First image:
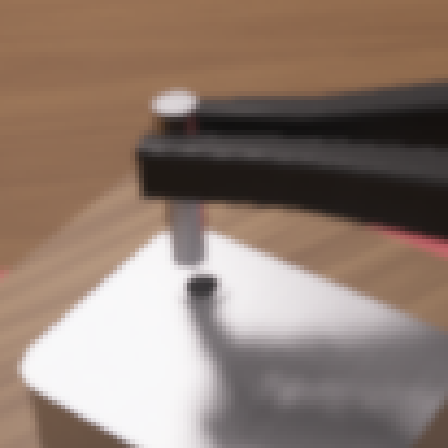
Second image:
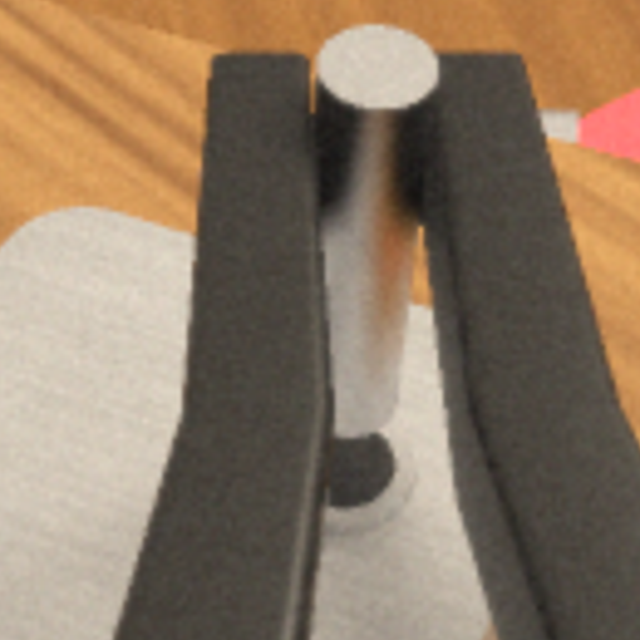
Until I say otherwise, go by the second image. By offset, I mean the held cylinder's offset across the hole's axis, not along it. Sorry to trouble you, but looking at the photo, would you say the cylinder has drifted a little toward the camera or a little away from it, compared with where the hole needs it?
away
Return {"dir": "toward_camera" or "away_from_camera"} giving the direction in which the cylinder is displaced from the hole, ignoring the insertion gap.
{"dir": "away_from_camera"}
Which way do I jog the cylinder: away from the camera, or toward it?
toward
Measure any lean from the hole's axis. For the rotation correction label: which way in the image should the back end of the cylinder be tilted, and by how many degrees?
Left, 5°
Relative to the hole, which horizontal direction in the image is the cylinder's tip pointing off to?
Left
